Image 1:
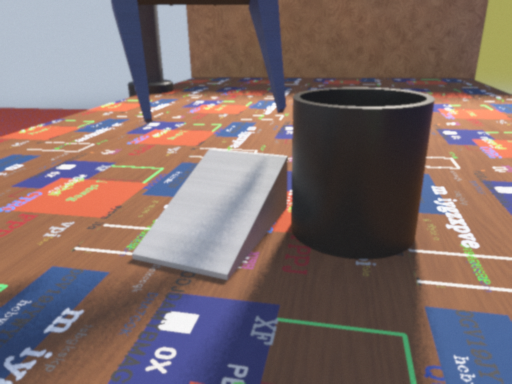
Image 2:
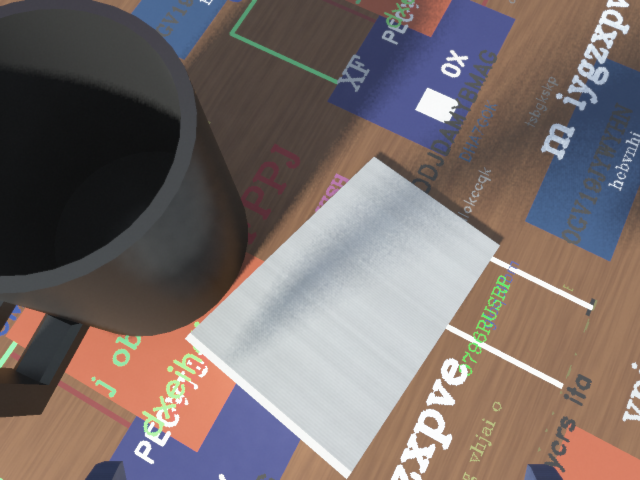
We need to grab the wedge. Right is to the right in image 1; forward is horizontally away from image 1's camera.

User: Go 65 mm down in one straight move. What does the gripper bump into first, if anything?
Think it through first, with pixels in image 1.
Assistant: Path of the gripper's tip: (218, 115) to (222, 206)
Height above the table: 60 mm to -6 mm
After 58 mm, a finger hits the table at (161, 205).
Answer: The table
